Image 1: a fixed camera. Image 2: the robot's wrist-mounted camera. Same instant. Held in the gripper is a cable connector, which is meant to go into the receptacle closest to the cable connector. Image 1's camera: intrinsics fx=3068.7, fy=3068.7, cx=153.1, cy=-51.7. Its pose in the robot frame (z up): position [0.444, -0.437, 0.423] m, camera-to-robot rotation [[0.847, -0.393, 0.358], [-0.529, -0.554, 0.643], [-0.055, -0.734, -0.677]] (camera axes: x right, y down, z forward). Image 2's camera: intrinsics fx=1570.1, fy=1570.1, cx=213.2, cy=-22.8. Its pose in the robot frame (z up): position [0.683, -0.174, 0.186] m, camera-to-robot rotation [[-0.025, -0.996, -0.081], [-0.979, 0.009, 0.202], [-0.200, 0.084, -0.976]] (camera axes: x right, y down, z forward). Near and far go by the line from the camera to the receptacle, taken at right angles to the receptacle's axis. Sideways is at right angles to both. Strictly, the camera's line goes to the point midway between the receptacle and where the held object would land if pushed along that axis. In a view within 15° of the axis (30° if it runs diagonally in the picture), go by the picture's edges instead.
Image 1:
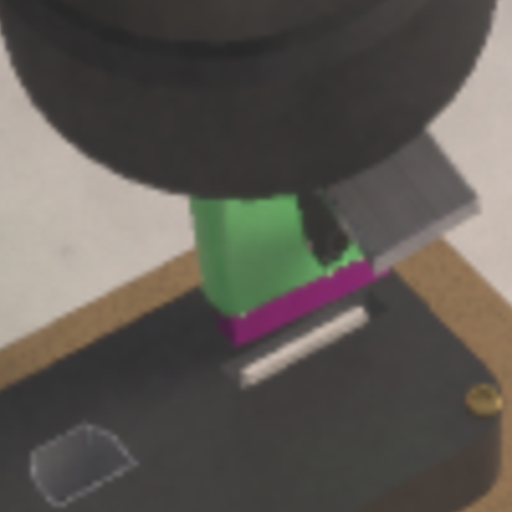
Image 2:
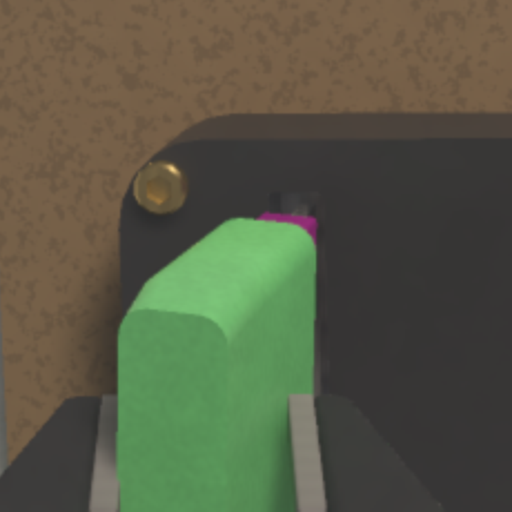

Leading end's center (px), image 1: (303, 300)
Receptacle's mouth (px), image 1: (305, 337)
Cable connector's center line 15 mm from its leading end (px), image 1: (295, 235)
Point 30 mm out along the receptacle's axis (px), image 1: (301, 220)
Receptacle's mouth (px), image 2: (300, 327)
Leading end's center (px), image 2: (286, 355)
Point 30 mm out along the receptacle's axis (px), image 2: (253, 423)
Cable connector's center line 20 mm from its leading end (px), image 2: (228, 421)
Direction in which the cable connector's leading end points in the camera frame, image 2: [0.32, -0.09, 0.94]
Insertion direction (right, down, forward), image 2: [0.20, -0.08, 0.98]
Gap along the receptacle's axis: 9.8 mm
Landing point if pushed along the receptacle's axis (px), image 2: (300, 327)
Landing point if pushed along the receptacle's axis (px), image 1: (305, 337)
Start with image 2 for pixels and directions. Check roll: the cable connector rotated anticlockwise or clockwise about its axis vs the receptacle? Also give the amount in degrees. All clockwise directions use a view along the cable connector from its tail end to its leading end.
3° clockwise
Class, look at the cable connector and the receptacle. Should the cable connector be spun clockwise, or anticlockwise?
anticlockwise
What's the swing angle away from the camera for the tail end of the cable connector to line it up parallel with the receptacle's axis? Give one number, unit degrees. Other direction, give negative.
-3
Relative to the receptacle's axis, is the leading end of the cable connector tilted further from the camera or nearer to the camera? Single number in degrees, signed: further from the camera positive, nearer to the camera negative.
-3
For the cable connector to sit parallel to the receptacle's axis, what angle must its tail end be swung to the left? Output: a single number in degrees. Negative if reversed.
-6
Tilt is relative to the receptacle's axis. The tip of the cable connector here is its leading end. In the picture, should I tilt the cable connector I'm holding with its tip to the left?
Yes
